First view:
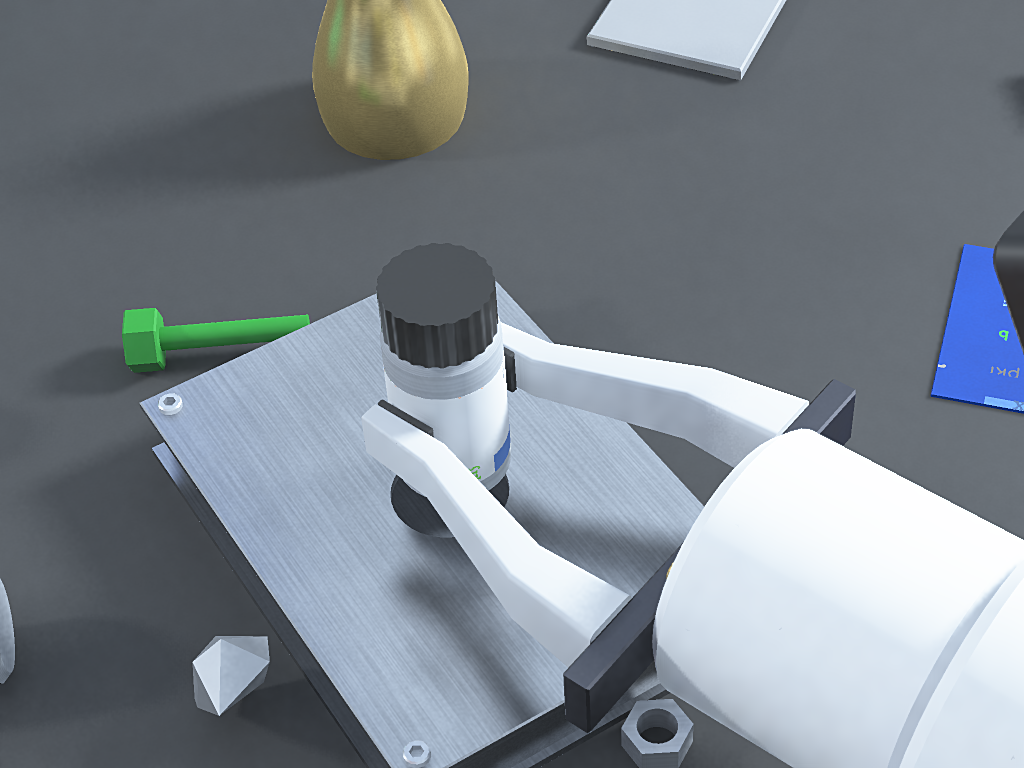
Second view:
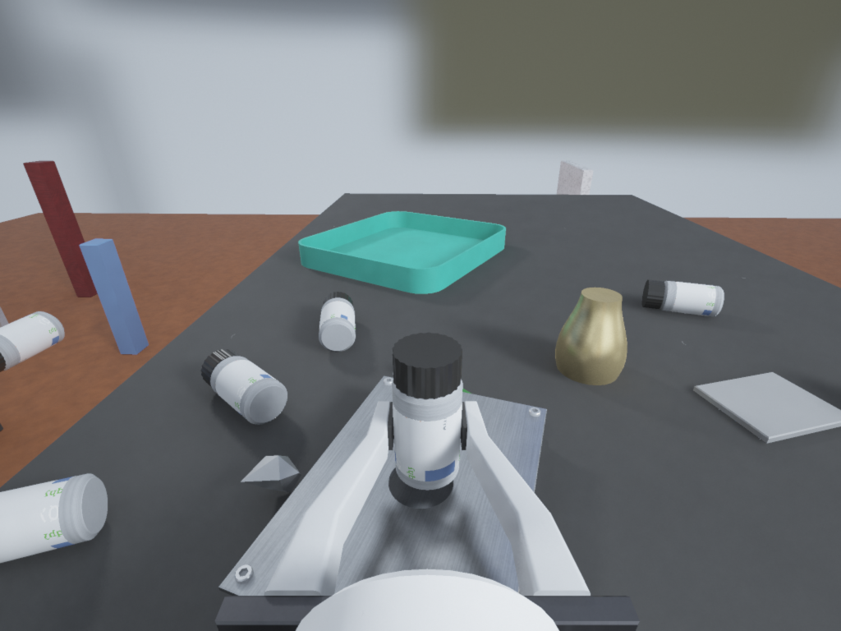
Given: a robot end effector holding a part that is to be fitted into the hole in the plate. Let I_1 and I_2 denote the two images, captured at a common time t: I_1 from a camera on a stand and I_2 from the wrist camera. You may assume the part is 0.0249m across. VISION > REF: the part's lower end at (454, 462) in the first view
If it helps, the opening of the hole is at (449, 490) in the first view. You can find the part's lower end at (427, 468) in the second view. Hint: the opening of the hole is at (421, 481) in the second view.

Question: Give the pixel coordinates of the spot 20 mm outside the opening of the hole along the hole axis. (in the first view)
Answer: (443, 430)

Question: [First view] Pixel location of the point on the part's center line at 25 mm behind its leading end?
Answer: (446, 384)

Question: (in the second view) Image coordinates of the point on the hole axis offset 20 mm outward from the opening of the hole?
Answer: (420, 443)

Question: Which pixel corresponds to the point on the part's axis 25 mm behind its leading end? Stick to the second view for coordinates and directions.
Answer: (427, 418)

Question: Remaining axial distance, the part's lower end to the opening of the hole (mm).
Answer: 7.0 mm

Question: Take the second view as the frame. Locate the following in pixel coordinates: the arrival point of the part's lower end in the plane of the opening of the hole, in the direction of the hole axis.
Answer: (427, 480)

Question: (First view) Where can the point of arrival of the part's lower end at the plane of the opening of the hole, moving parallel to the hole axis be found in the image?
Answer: (456, 483)

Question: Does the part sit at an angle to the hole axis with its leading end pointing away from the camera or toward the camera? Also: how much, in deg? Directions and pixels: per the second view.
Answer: 0.0 deg

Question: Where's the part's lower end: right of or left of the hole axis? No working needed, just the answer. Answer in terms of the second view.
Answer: Right
